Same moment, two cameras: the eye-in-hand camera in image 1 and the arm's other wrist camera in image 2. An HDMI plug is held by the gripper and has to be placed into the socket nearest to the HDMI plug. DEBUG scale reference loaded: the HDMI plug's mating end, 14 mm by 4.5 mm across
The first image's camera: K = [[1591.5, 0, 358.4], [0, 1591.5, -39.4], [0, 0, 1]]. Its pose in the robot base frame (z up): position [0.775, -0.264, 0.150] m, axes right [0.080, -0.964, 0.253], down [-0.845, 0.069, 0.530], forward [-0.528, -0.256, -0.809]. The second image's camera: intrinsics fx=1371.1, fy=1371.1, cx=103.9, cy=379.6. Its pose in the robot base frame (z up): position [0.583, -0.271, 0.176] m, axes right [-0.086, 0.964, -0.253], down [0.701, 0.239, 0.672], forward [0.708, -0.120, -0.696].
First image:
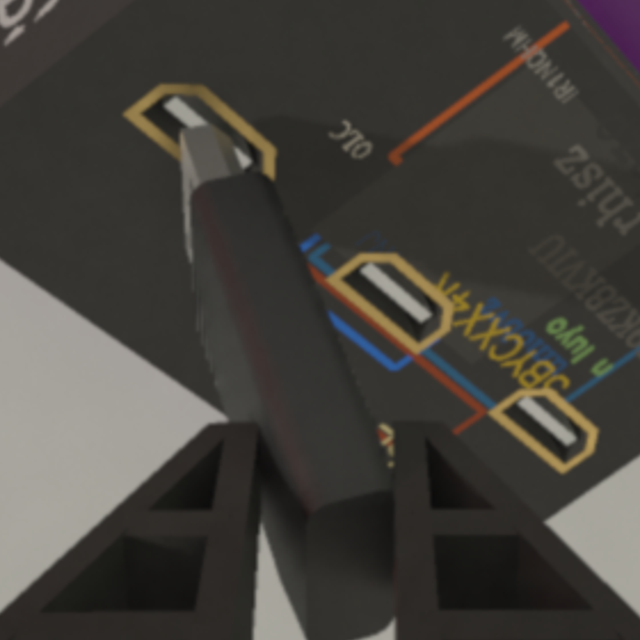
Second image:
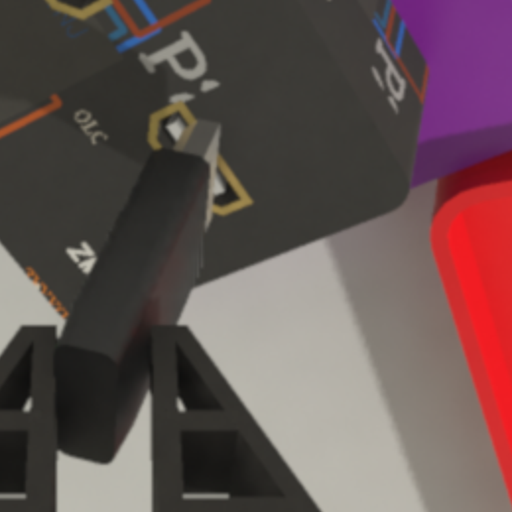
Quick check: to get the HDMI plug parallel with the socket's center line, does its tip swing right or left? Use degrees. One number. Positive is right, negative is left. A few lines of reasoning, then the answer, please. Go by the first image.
Tip at [207, 183]
30 mm back along its center line: [300, 434]
If it were straight, that would be at [277, 441]
The difference has a component of 24.0 px right
At about 13.44 px/mm, that's 24.0 / 13.44 = 1.8 mm
Its back end leans asin(1.8 / 30) = 3° that way, so its tip points left
So: 3
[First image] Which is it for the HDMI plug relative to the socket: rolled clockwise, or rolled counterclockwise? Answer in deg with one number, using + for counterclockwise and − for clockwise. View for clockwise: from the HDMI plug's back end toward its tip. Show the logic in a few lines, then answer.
Across its tip, its midline runs from [182, 188] to [231, 178]
Matched to the socket, that would run from [188, 199] to [226, 168]
So it's rolled about 37° clockwise
So: -37
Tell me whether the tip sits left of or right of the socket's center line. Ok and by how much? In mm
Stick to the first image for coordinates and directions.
Left, 1.4 mm
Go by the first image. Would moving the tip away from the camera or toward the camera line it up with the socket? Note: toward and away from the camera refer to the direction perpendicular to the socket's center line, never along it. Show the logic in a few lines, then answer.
The first image: tip at [207, 183], socket at [210, 139]
The second image: tip at [198, 167], socket at [194, 162]
Let g be the gap along the axis, d the offset away from the first image's camera, and s the offset to the right in the first image
s ≈ -1.4 mm
In the first image it looks 3.7 mm out along the axis: 0.64 g + 0.77 d + 0.01 s = 3.7
In the second image it looks 0.4 mm out along the axis: 0.59 g - 0.74 d + 0.31 s = 0.4
Solving: g = 3.7 mm, d = 1.8 mm
So: Toward
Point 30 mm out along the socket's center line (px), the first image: [280, 384]
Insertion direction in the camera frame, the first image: [-0.25, -0.53, 0.81]
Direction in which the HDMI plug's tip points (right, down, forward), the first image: [-0.31, -0.52, 0.80]
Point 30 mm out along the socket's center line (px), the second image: [137, 318]
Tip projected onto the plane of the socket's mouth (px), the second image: [204, 150]
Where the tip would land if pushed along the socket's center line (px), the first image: [200, 158]
